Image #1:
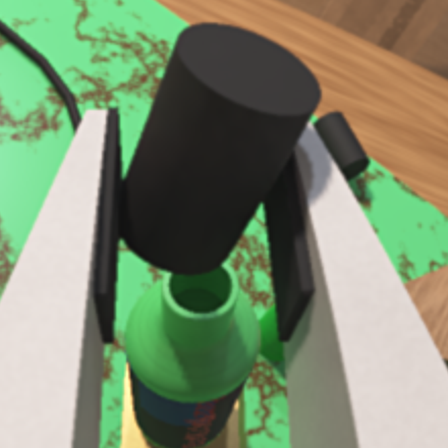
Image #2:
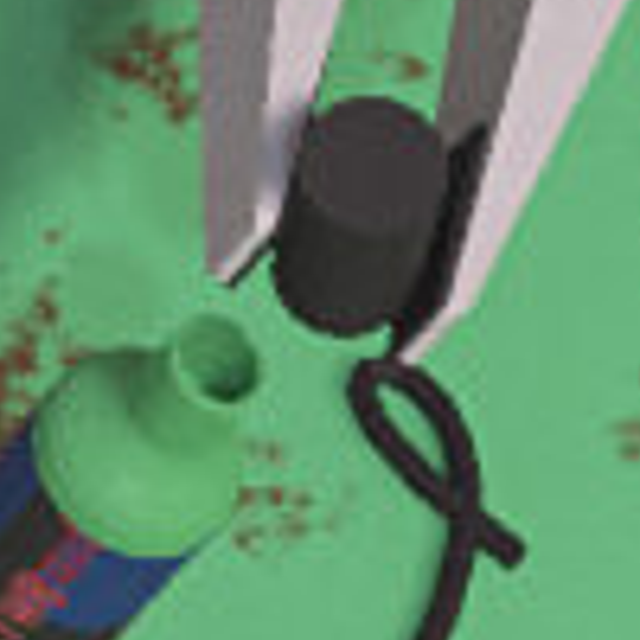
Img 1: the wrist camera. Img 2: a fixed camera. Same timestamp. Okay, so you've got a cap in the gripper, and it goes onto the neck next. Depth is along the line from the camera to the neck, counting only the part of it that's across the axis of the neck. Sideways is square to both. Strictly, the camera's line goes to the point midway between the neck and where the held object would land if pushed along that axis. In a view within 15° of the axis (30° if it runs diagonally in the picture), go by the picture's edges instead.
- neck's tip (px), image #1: [200, 285]
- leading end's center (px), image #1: [173, 225]
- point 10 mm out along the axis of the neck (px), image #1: [204, 256]
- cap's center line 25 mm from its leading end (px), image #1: [244, 78]
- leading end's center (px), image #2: [342, 273]
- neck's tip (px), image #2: [219, 361]
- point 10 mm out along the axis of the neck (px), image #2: [254, 321]
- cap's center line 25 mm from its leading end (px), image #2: [370, 171]
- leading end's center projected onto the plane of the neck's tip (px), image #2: [261, 363]
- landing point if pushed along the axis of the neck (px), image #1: [170, 297]
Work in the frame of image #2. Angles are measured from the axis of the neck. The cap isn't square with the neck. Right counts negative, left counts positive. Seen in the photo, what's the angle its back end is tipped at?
12.3°
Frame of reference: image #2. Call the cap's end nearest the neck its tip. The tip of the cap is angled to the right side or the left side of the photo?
It is angled to the right side.
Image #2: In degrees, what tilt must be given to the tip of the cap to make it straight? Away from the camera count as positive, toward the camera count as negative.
-15.3°
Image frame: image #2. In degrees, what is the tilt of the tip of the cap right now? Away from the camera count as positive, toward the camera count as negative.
+15.3°
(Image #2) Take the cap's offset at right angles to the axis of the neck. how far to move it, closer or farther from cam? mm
closer, 4 mm
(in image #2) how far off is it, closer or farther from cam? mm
farther, 4 mm
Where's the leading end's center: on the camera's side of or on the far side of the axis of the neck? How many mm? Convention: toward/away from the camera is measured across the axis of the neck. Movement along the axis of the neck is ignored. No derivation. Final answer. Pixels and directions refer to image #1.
camera's side, 3 mm
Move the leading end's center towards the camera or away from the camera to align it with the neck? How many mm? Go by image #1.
away, 3 mm
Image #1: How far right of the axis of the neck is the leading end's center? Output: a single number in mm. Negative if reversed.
-5
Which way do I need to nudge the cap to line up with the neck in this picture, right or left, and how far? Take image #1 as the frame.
Right, 5 mm
